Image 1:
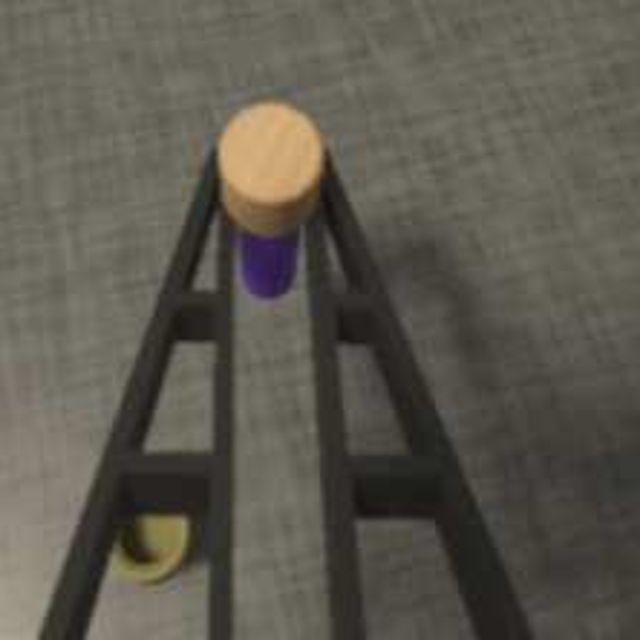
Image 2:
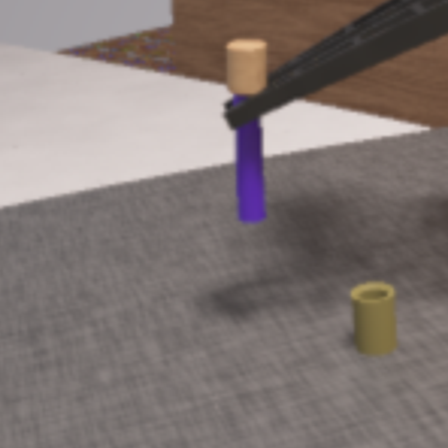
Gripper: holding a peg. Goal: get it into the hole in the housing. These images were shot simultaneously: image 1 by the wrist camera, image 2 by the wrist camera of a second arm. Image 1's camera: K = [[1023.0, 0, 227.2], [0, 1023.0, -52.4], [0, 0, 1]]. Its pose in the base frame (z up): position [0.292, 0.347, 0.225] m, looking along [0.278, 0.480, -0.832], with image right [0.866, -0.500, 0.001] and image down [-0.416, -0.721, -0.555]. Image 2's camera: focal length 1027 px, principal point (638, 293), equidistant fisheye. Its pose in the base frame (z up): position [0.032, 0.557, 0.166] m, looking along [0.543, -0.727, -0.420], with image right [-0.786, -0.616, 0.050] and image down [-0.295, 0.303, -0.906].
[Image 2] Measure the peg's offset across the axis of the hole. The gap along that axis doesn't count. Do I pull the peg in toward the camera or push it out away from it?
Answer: Pull it in toward the camera, 19.4 mm.

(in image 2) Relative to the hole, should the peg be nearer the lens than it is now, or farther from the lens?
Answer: Nearer

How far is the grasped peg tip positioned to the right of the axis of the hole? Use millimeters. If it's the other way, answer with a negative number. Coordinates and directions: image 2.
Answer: -39.3

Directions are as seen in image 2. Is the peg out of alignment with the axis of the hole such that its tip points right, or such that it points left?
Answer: Left

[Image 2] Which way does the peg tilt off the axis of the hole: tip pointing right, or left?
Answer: Left

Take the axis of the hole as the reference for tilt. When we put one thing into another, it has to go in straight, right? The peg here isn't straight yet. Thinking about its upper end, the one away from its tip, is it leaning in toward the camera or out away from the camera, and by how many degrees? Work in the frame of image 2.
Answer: In toward the camera, 2 degrees.
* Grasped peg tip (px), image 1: (268, 271)
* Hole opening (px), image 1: (144, 531)
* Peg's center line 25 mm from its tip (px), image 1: (269, 230)
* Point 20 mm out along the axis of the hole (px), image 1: (136, 520)
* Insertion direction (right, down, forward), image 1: [0.00, 0.55, 0.83]
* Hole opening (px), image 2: (372, 292)
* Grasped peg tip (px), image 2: (251, 217)
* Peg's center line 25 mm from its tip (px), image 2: (248, 147)
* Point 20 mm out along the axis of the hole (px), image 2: (369, 236)
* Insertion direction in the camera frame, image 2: [-0.05, 0.91, 0.42]
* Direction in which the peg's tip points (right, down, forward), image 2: [-0.10, 0.90, 0.43]
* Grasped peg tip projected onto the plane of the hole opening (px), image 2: (258, 279)
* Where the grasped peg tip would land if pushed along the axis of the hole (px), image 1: (264, 306)
